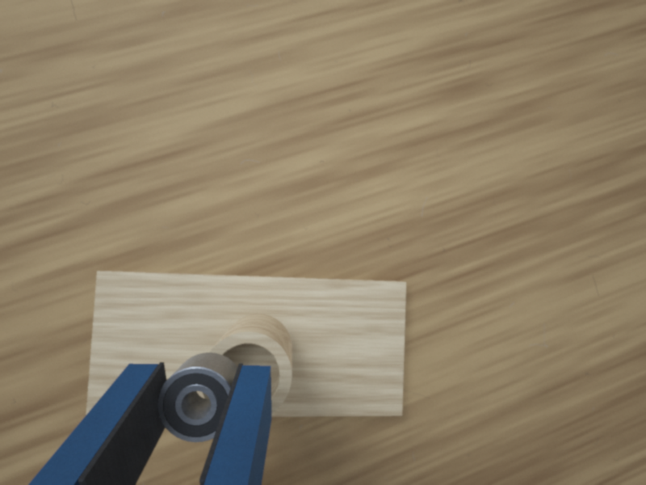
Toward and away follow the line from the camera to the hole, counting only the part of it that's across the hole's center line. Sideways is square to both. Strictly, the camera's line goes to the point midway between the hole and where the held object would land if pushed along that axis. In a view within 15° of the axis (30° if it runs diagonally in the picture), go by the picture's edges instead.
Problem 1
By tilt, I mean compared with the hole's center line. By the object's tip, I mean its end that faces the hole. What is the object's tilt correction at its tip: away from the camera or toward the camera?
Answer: The tip needs 6° away from the camera.
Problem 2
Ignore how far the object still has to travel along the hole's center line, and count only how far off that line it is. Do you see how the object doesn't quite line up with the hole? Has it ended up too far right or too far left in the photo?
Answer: It's ended up too far left.
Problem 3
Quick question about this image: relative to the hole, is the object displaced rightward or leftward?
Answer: It's displaced leftward.
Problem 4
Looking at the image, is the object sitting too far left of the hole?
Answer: Yes
